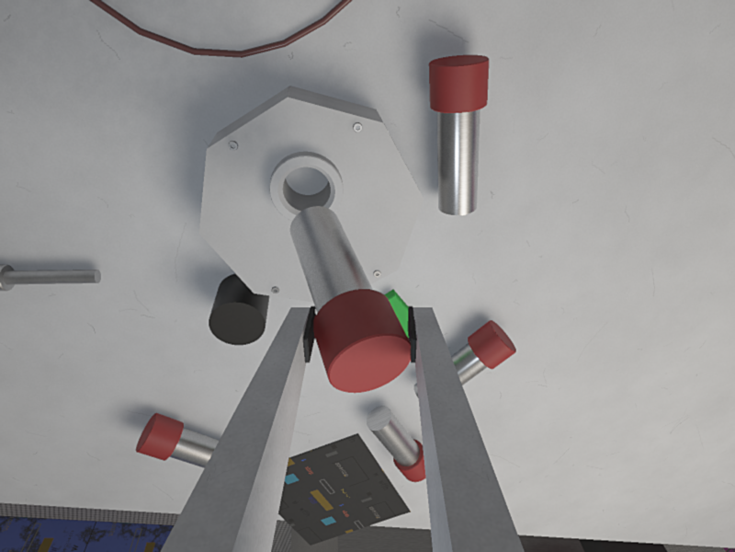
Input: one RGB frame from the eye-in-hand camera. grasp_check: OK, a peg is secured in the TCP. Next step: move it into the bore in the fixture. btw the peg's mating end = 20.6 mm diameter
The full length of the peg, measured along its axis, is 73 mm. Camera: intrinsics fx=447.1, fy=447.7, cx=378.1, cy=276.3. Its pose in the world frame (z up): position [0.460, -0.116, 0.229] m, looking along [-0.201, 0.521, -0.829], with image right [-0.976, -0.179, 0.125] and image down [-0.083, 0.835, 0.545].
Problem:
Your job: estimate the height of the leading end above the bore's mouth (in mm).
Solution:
31 mm

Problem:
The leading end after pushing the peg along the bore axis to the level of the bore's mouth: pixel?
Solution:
(314, 197)

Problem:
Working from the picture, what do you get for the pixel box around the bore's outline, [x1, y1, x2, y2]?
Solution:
[282, 168, 330, 213]

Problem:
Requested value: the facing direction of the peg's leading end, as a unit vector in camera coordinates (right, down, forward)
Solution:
[-0.33, -0.64, 0.69]

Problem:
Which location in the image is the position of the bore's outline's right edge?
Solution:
(330, 192)

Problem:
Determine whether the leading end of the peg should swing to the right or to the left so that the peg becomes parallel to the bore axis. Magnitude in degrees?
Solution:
Right, 13 degrees

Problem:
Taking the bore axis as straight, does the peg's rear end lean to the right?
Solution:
Yes

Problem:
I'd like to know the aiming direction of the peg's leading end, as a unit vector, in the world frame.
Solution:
[0.24, -0.12, -0.96]

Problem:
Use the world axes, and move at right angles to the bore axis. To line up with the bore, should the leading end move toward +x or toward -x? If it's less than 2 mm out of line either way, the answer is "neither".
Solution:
+x

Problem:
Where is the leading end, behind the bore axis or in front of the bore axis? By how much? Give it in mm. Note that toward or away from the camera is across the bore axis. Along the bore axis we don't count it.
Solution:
Behind, 3 mm

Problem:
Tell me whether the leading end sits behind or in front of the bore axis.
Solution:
Behind

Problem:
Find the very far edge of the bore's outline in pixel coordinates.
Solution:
(306, 213)

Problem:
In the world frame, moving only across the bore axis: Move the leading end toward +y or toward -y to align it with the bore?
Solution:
-y

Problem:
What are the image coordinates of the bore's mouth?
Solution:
(306, 191)

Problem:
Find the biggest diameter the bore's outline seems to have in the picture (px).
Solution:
49 px

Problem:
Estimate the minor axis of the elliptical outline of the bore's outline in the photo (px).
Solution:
45 px

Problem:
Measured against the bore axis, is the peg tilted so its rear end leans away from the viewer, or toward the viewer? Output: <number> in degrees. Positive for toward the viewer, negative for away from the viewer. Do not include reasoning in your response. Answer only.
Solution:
-8

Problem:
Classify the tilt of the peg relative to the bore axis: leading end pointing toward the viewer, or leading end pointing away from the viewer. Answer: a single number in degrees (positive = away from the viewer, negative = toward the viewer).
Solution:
-8

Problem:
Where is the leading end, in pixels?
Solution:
(314, 227)

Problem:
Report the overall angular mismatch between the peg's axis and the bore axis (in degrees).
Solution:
15 degrees
